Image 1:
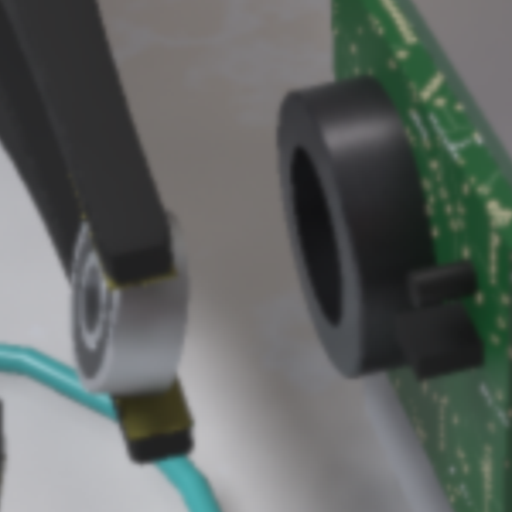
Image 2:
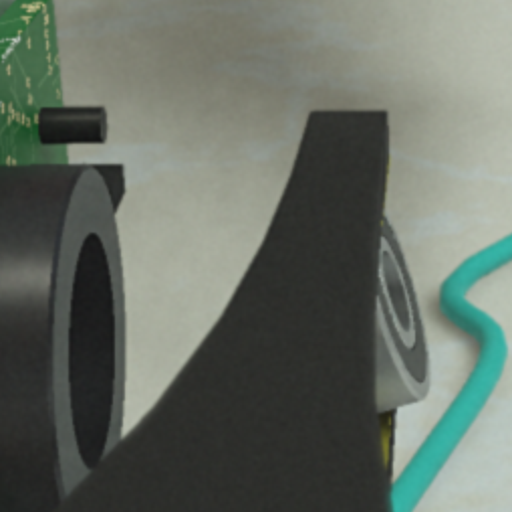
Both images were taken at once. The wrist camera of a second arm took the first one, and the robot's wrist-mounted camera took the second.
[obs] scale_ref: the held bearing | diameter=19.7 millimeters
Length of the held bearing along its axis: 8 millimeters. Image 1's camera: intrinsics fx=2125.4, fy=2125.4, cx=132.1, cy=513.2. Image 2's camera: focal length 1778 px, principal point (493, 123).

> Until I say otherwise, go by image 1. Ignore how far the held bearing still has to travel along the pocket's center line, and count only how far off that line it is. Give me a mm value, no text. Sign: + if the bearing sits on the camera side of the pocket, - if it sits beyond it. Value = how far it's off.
4.4
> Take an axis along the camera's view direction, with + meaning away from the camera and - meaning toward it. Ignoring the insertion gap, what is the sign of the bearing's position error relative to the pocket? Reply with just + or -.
-
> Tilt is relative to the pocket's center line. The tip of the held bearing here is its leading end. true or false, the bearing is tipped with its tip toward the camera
false
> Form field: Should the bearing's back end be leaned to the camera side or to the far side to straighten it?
The back end should be leaned 9° to the far side.
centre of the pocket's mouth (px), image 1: (316, 237)
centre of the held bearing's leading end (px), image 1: (161, 303)
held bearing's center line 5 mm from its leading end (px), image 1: (116, 300)
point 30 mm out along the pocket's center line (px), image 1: (48, 297)
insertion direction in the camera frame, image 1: [0.97, -0.23, 0.09]
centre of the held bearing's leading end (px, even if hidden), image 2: (315, 315)
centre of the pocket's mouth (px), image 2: (93, 349)
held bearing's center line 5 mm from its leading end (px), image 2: (368, 299)
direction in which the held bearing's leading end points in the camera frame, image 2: [-0.95, 0.29, 0.11]
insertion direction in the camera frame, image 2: [-1.00, 0.02, -0.03]
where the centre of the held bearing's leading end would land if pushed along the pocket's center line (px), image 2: (104, 319)
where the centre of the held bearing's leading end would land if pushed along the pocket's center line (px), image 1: (330, 264)
